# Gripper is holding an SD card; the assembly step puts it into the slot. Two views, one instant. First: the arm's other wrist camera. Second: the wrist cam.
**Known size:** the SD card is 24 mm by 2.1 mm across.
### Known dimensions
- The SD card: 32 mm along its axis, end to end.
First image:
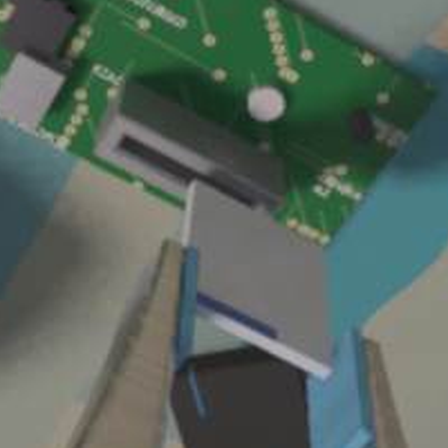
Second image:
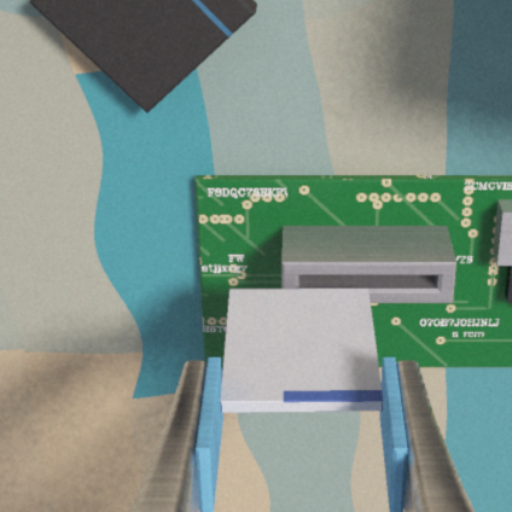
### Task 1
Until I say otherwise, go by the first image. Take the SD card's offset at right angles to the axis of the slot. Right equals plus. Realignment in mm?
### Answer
-11.0 mm

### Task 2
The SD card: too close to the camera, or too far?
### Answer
Too far

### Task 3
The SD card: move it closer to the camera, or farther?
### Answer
Closer

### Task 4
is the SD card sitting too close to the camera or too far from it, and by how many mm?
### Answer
too far from the camera, 5.4 mm
